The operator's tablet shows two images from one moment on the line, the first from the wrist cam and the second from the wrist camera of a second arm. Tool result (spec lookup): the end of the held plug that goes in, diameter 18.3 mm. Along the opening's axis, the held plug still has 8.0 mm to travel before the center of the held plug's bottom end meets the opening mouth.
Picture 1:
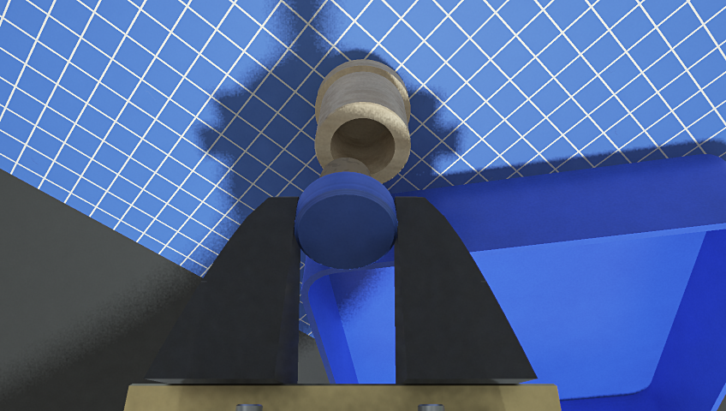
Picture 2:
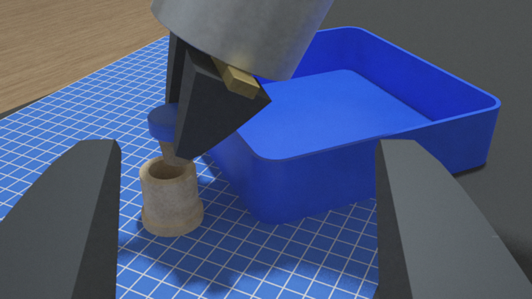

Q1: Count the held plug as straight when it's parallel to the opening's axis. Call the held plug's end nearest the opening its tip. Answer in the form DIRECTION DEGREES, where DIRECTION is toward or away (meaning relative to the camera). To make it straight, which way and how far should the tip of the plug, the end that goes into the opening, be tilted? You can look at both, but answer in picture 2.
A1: away 2

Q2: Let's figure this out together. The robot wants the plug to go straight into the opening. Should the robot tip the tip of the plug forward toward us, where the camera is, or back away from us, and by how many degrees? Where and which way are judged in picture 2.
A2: Back away from us, 2 degrees.

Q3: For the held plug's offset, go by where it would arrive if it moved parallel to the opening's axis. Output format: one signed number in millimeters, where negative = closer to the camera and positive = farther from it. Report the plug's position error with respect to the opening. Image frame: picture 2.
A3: -4.5

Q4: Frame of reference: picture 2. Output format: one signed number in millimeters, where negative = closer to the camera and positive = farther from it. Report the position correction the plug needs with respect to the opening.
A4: 4.5
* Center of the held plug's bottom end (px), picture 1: (345, 179)
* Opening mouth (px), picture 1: (362, 147)
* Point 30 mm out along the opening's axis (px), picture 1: (362, 207)
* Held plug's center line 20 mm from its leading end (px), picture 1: (346, 221)
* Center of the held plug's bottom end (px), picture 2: (179, 158)
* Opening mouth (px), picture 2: (167, 168)
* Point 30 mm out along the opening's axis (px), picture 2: (161, 116)
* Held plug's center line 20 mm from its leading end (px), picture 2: (175, 122)
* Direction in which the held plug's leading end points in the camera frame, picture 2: [0.01, 0.87, 0.49]
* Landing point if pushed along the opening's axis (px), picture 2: (180, 172)
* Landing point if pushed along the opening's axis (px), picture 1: (346, 165)

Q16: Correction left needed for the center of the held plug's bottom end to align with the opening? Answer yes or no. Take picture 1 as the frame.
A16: No
